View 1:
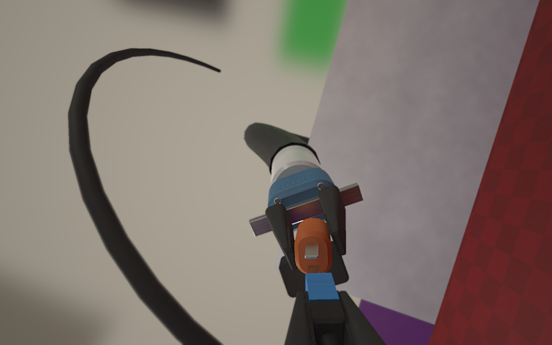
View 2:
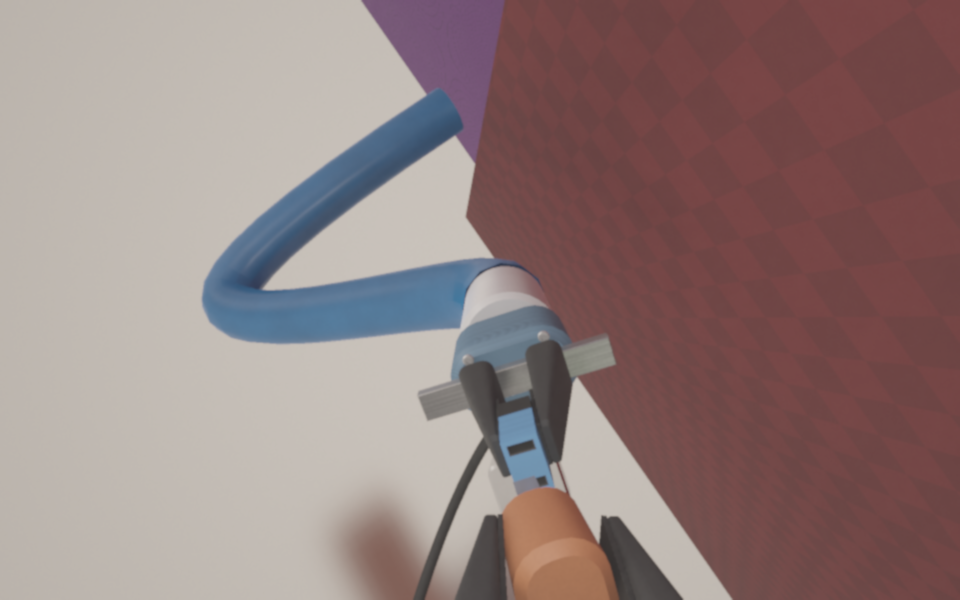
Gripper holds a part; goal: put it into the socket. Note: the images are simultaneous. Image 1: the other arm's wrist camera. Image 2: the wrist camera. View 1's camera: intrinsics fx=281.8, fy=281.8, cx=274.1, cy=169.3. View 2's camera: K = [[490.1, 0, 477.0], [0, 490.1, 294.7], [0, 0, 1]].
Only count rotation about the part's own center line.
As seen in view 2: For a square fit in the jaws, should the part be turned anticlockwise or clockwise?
clockwise
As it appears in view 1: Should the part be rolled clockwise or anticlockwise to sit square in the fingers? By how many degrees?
16.3 deg anticlockwise
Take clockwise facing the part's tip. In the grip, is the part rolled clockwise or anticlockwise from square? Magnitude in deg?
16.3 deg clockwise
